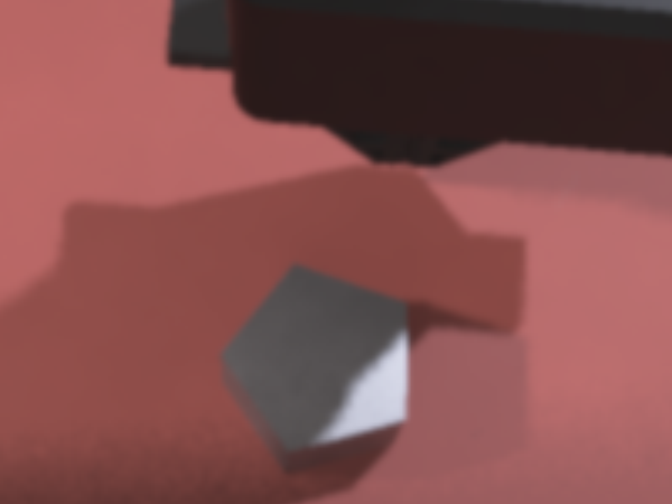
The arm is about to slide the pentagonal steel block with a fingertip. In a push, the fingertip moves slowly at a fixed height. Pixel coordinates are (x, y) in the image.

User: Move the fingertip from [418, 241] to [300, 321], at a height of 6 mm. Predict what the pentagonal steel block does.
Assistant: It slides, and turns counterclockwise by about 15° (seen from above).
